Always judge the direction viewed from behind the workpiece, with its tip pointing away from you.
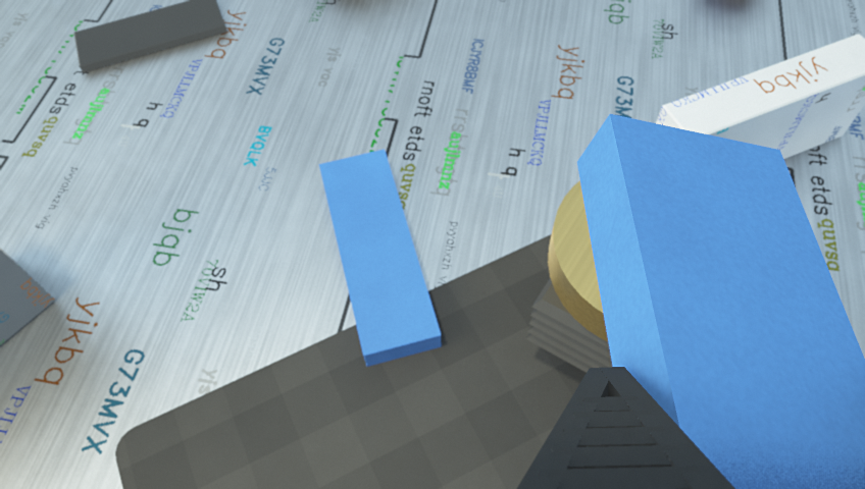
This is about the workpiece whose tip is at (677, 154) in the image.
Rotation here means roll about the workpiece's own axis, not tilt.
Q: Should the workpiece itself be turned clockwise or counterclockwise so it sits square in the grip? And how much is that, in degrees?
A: counterclockwise, 18 degrees

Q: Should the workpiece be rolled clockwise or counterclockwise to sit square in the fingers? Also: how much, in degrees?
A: counterclockwise, 18 degrees
